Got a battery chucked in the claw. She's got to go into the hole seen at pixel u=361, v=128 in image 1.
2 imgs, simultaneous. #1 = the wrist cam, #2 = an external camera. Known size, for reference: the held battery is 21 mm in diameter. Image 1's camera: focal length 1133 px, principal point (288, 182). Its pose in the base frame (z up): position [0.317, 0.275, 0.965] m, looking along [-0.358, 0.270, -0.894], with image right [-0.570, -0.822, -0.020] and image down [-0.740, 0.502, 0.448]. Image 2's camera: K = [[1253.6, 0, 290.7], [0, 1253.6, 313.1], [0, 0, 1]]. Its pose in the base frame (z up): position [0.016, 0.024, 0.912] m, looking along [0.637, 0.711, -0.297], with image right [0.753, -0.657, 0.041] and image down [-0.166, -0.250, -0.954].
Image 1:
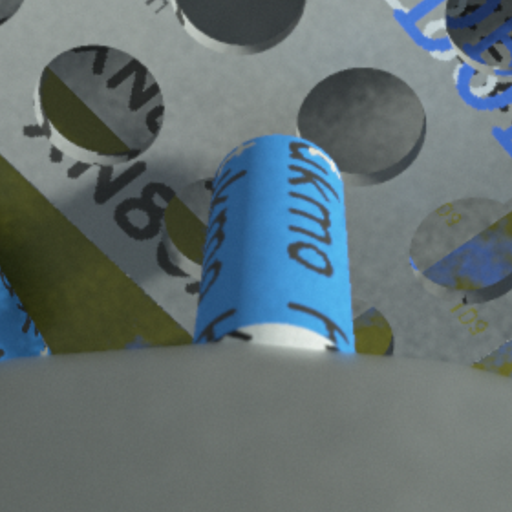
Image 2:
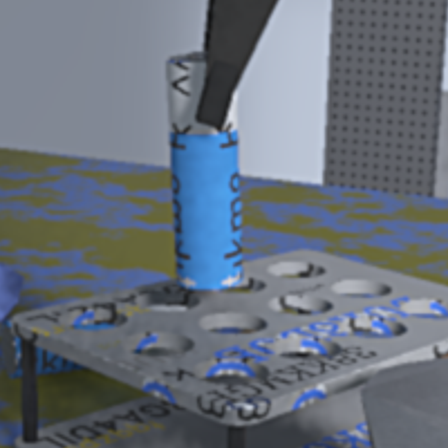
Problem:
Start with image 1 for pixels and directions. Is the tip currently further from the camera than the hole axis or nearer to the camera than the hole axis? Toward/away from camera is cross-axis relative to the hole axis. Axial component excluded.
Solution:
Further
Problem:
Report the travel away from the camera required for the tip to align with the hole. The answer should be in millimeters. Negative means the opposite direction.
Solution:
-6.5
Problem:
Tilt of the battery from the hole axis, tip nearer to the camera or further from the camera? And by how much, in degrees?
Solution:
Nearer, 4°
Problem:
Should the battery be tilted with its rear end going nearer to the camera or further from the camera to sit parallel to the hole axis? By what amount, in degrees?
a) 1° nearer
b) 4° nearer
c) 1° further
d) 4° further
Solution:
b
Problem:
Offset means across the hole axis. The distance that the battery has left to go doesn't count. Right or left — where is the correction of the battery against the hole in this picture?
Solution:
Right
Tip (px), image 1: (277, 191)
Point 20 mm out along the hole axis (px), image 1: (366, 182)
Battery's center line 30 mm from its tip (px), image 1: (274, 302)
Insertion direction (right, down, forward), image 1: [0.02, -0.45, 0.89]
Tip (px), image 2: (209, 280)
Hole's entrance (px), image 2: (233, 323)
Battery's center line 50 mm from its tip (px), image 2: (203, 123)
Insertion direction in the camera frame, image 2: [-0.04, 0.95, 0.30]
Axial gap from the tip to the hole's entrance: 9.8 mm
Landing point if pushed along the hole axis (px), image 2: (209, 310)
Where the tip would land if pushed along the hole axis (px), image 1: (279, 164)
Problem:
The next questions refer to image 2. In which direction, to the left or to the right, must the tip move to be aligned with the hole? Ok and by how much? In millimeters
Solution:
Right, 7.7 mm
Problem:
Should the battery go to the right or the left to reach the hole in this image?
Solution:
The right
